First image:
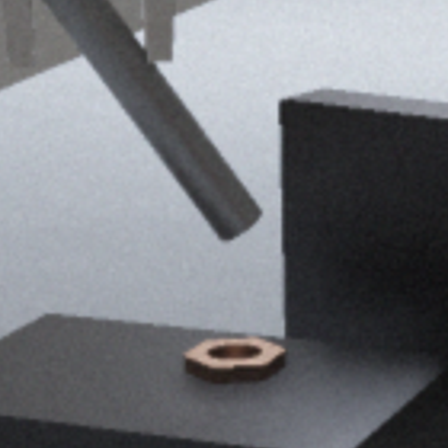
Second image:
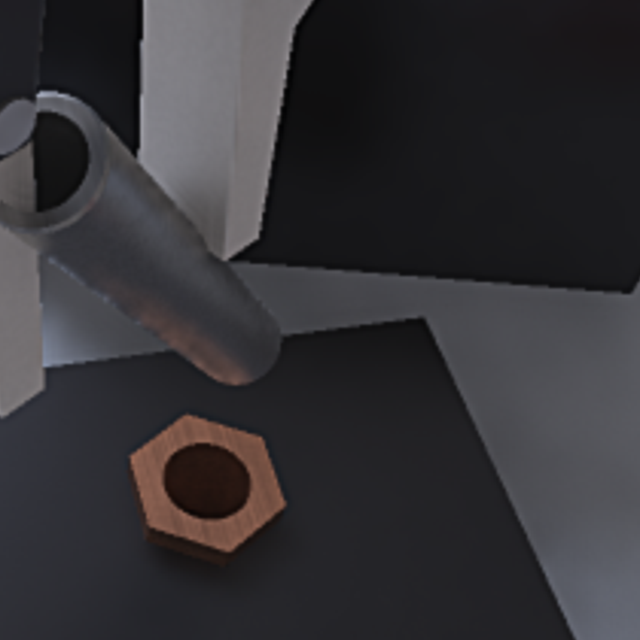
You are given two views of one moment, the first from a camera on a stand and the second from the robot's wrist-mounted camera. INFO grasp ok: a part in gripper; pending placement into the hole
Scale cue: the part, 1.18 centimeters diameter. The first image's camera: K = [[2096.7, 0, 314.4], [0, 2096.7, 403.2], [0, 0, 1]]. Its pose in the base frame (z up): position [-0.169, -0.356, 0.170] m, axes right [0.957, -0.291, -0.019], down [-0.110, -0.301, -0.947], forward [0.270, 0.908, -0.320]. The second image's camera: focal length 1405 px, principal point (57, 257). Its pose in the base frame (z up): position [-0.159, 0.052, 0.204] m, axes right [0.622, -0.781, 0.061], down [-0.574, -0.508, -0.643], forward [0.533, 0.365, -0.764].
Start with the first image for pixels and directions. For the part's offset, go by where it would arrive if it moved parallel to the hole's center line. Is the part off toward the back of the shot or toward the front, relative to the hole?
Toward the back

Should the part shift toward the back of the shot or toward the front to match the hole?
Toward the front

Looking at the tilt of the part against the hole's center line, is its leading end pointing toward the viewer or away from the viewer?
Away

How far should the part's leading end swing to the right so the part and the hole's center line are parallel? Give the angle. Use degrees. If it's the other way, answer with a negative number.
-32.7

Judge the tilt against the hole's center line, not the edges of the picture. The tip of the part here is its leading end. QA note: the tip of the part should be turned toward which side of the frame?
Left

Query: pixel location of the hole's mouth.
(234, 352)

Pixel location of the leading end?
(241, 225)

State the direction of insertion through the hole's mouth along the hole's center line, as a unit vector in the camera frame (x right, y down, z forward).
[0.02, 0.95, 0.32]

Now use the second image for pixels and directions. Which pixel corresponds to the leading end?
(236, 340)

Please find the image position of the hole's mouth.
(207, 480)

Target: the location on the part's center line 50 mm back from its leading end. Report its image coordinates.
(139, 252)

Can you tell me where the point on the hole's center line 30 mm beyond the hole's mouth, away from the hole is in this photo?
(239, 361)

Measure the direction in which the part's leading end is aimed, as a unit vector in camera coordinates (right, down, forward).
[0.31, 0.23, 0.92]

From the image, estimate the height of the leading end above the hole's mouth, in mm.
29.3 mm

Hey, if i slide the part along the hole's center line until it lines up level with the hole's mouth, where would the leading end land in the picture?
(205, 457)

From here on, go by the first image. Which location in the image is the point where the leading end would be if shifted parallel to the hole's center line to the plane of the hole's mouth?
(245, 347)

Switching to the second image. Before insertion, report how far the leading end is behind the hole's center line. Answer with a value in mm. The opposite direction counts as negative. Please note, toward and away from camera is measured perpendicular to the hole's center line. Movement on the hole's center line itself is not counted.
3.8

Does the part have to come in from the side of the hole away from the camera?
Yes

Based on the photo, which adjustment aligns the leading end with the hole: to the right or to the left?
Right

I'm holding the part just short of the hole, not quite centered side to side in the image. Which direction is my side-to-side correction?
Rightward.

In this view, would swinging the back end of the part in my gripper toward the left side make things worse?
Yes

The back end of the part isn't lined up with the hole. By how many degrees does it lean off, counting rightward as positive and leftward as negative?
-13.1°
